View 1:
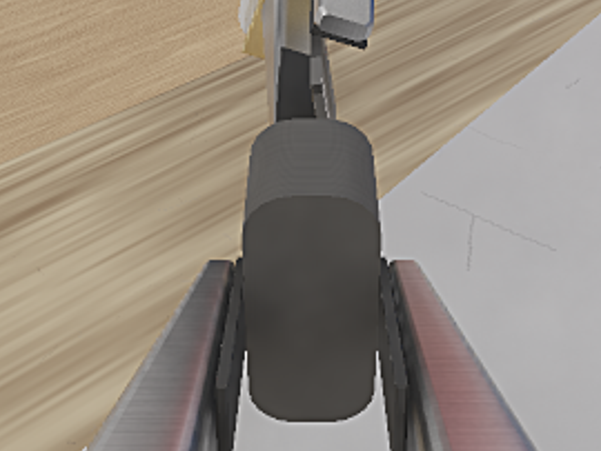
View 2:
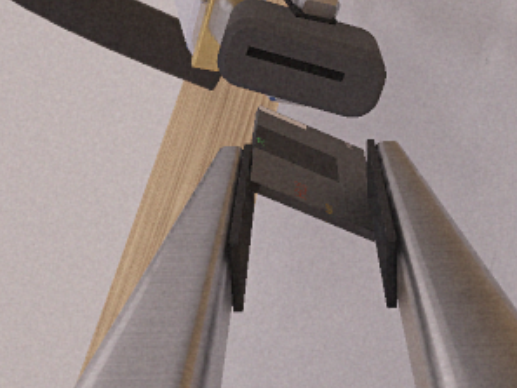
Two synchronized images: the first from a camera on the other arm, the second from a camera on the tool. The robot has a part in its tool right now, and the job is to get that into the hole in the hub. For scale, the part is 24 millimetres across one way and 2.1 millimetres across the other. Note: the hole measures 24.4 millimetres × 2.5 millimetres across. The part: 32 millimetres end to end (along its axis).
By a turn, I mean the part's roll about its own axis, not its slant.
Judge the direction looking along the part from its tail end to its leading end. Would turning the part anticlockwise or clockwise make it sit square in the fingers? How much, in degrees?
27 deg anticlockwise
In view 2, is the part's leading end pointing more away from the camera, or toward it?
Away
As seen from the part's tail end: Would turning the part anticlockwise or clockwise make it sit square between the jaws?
Anticlockwise
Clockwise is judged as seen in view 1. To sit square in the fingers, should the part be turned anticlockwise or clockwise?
Clockwise
